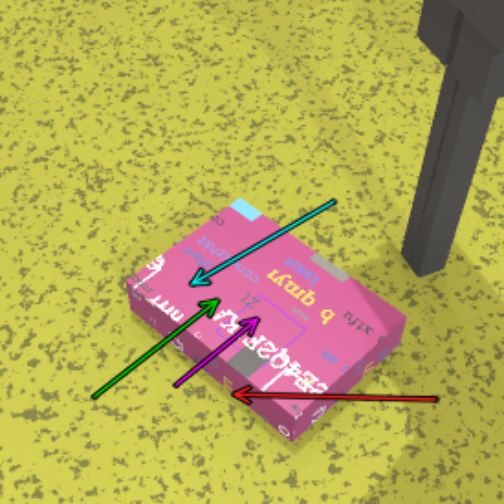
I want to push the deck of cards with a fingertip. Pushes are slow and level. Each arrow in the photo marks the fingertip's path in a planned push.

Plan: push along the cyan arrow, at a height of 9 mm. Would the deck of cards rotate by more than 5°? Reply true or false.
true
